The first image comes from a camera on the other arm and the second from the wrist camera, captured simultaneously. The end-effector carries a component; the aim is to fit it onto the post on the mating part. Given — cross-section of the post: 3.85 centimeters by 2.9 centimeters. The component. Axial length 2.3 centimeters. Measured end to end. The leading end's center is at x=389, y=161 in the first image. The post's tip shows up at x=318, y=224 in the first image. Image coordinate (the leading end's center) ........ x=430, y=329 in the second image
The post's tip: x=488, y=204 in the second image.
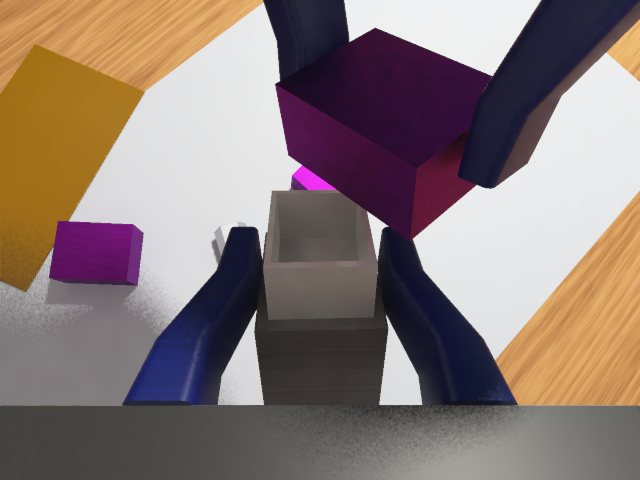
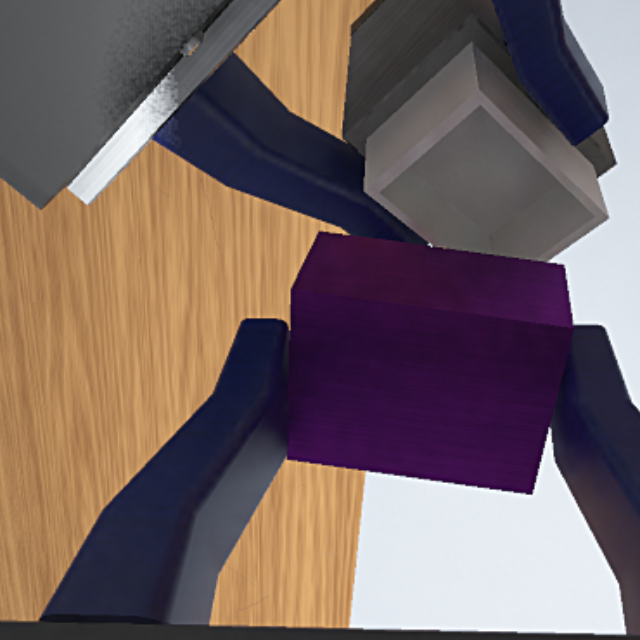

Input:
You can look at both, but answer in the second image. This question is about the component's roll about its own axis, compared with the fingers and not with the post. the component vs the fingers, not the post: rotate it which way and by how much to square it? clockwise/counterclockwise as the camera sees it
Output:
counterclockwise, 5°
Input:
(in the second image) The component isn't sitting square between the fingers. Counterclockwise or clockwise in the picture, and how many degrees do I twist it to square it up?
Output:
Counterclockwise, 5°
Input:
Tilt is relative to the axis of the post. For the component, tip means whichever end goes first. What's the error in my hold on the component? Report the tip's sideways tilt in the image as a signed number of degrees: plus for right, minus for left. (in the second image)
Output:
5°
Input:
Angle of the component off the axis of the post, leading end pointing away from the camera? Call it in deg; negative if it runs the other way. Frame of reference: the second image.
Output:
14
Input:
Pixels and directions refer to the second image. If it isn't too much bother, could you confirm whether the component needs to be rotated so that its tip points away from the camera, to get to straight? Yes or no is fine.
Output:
No
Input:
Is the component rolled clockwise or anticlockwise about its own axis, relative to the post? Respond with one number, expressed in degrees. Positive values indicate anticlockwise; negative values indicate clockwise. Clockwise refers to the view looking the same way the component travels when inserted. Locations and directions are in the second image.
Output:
40
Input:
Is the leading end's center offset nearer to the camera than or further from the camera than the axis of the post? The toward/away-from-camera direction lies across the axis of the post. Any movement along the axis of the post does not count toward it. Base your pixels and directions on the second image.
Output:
further
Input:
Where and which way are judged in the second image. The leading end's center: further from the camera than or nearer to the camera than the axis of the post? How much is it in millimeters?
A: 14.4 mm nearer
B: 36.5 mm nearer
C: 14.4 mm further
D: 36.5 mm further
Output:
C
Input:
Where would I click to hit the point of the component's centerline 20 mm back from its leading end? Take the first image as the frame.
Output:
x=392, y=96
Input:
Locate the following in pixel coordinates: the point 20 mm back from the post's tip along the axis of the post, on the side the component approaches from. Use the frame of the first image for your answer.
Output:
x=318, y=160
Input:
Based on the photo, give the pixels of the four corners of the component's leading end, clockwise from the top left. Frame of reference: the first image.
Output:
x=288, y=156, x=375, y=100, x=499, y=166, x=409, y=242
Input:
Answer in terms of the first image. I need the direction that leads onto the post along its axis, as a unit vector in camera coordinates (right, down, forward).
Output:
[0.01, 0.80, 0.60]
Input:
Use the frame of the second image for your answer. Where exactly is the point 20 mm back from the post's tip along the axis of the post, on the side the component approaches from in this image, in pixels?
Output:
x=498, y=272
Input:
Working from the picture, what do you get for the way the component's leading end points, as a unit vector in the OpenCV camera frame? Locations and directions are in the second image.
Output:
[0.09, -0.52, 0.85]
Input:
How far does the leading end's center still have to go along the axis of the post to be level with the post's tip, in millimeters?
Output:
18.0 mm
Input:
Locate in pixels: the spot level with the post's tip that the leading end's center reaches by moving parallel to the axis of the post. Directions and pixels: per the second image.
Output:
x=427, y=268
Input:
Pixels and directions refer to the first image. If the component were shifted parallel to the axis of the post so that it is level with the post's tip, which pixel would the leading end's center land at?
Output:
x=384, y=216
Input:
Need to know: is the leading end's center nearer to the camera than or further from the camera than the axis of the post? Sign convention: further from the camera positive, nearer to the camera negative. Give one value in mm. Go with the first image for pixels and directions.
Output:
5.0
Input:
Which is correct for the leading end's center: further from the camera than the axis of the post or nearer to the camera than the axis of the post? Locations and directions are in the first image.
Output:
further
